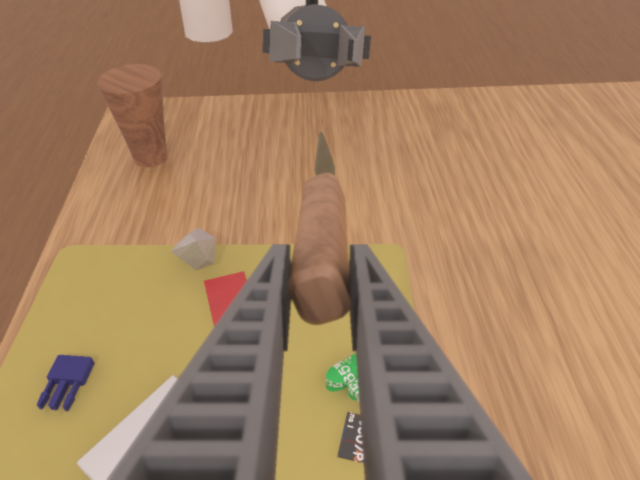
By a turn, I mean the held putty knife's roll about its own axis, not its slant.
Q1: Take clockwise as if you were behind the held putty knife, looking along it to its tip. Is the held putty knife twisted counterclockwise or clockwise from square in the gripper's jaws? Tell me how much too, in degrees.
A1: 20.5° counterclockwise
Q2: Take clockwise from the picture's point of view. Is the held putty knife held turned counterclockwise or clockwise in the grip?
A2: counterclockwise
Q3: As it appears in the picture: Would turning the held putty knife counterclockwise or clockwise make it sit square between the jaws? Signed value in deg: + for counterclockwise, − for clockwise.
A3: -20.5
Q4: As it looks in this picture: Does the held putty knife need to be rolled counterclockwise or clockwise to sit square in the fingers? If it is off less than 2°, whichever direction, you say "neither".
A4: clockwise
